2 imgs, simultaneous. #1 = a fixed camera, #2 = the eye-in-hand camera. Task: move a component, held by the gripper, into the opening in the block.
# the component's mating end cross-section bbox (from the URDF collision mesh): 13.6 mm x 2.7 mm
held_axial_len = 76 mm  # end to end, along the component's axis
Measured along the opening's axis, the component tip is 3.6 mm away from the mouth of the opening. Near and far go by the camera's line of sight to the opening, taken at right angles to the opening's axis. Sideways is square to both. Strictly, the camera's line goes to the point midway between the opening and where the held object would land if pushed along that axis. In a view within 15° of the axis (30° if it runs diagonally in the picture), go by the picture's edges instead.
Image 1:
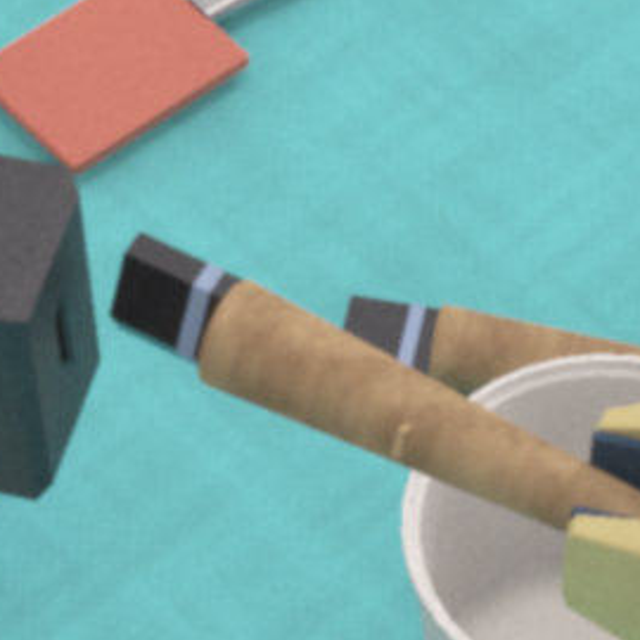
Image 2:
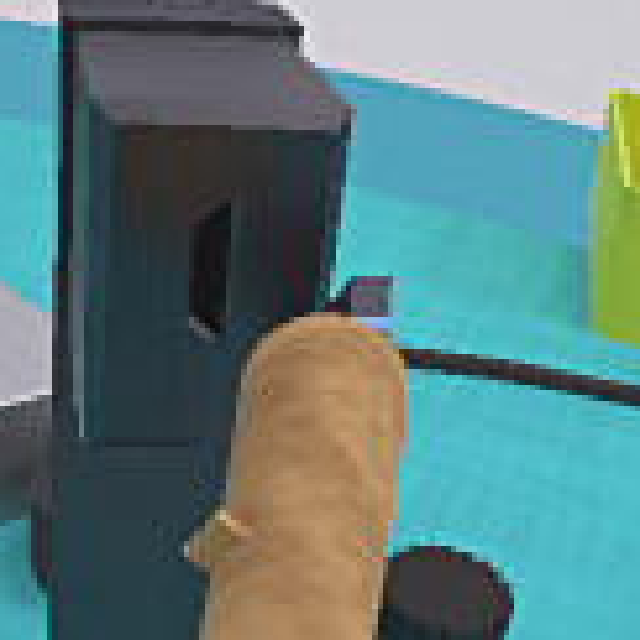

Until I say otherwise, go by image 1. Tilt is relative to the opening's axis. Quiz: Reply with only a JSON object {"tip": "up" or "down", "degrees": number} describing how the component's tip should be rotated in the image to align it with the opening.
{"tip": "down", "degrees": 12.7}
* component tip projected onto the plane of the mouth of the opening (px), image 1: (93, 276)
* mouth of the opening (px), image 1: (64, 334)
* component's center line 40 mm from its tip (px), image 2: (299, 563)
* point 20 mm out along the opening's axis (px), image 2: (246, 374)

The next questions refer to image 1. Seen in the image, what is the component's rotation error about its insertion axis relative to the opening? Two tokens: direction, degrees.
clockwise 31.5
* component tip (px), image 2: (334, 316)

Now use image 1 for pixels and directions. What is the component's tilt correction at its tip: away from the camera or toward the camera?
The tip needs 10.1° toward the camera.

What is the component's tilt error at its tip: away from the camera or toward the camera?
The tip is off by 10.1° away from the camera.
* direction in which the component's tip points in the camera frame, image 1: [-0.86, -0.43, 0.27]

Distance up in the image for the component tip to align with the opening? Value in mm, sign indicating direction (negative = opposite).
-7.8

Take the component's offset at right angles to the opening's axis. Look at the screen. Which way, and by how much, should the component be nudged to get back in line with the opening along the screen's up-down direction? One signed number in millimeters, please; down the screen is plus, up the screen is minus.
+7.8 mm
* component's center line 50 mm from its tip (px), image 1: (468, 447)
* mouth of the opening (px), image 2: (211, 274)

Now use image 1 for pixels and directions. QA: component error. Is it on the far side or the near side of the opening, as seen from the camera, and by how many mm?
Far side, 8.6 mm

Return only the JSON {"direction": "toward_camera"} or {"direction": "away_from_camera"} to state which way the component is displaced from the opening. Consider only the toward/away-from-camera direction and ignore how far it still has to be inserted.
{"direction": "away_from_camera"}
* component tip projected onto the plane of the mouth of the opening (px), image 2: (326, 300)
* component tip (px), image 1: (121, 281)
